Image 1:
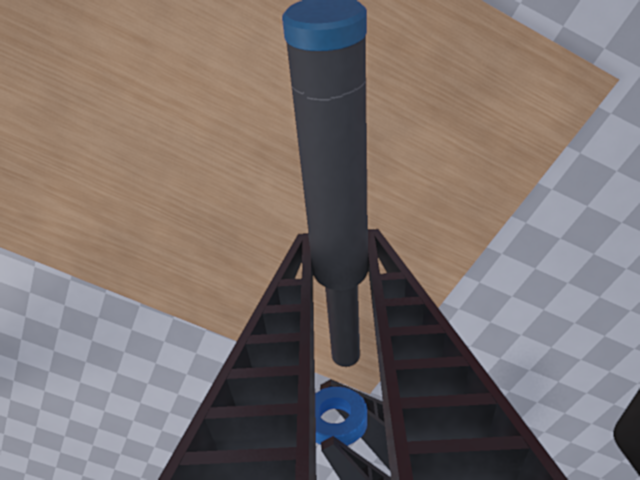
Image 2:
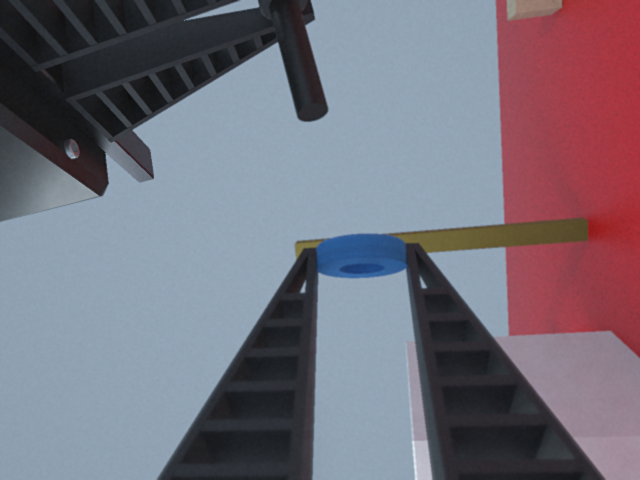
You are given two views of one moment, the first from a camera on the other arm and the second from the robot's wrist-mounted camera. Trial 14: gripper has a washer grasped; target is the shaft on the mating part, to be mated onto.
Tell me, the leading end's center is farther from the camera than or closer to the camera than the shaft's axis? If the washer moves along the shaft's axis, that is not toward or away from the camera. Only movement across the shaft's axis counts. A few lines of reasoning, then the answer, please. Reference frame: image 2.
Image 2: leading end at (360, 245), shaft at (312, 112)
Image 1: leading end at (334, 409), shaft at (345, 354)
Let g be the gap along the axis, d the offset away from image 2's camera, and s the offset to the right in image 2
s ≈ 2.4 mm
In image 2 it looks 28.1 mm out along the axis: 0.86 g + 0.51 d - 0.01 s = 28.1
In image 1 it looks -4.1 mm across the axis (right is positive): -1.0 d + 0.04 s = -4.1
Solving: g = 30.2 mm, d = 4.2 mm
=> farther

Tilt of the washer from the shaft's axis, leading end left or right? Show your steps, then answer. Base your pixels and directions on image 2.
Leading end at (360, 245)
10 mm back along its center line: (363, 294)
If it were straight, that would be at (373, 292)
The difference has a component of 10.6 px left
At about 5.02 px/mm, that's 10.6 / 5.02 = 2.1 mm
Its back end leans asin(2.1 / 10) = 12° that way, so its leading end points right
=> right
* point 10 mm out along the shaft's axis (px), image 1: (347, 377)
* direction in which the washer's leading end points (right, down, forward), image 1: [-0.07, -0.86, -0.51]
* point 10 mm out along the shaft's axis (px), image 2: (323, 153)
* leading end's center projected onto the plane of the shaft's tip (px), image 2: (325, 119)
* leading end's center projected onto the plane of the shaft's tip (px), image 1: (328, 347)

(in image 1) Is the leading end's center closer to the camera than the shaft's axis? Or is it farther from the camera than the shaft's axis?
farther
